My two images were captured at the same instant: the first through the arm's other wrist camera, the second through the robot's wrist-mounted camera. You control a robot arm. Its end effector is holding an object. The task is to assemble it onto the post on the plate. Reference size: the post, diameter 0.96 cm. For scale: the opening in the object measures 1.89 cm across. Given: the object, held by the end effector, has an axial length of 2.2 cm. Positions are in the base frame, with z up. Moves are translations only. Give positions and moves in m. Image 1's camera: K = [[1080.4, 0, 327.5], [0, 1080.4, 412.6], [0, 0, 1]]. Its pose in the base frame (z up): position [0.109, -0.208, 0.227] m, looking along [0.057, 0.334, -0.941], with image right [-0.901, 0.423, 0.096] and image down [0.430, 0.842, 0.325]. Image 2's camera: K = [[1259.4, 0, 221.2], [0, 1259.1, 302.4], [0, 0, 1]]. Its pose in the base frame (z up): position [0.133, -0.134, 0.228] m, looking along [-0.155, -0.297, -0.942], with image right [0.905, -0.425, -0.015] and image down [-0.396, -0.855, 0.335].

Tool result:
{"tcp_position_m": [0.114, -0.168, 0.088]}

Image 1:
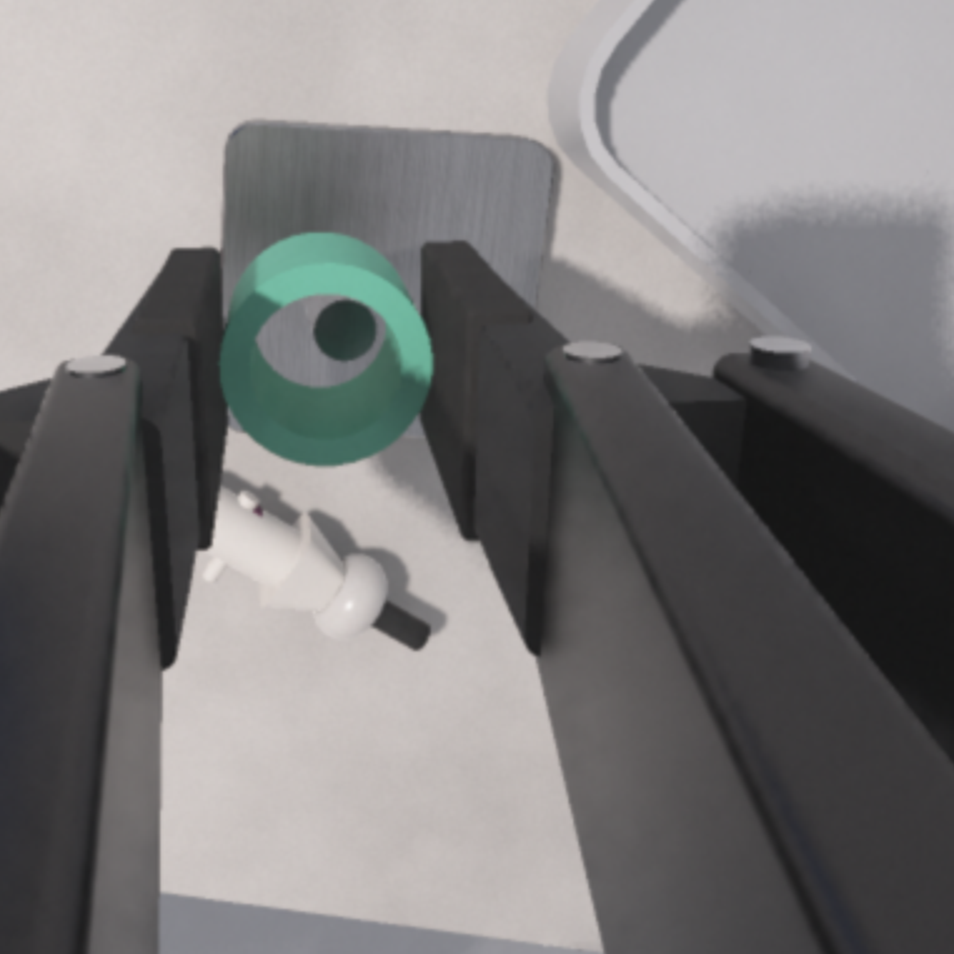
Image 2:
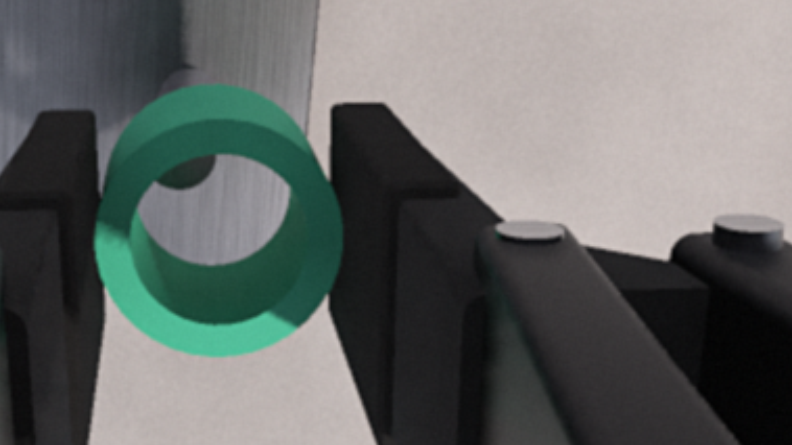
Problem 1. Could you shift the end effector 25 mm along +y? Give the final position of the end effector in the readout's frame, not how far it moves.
[0.114, -0.143, 0.088]

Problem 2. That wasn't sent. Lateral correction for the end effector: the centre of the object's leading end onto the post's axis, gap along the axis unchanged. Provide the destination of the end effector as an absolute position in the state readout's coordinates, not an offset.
[0.111, -0.163, 0.088]
